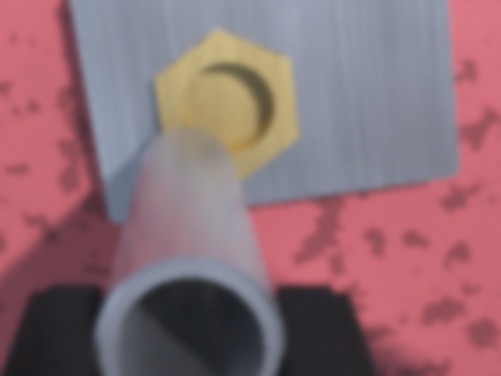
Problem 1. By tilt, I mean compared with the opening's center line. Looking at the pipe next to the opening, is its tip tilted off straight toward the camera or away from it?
Its tip is tilted off away from the camera.

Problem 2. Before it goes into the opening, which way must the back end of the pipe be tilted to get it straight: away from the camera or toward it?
The back end must be tilted 7° away from the camera.

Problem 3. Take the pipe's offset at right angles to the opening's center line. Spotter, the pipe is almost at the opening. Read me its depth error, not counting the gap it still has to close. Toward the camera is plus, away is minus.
-15 mm

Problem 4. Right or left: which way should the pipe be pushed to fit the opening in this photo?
It should be pushed to the right.

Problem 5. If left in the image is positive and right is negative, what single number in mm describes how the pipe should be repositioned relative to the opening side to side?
-12 mm

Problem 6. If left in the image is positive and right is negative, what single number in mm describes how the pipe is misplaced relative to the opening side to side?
+12 mm
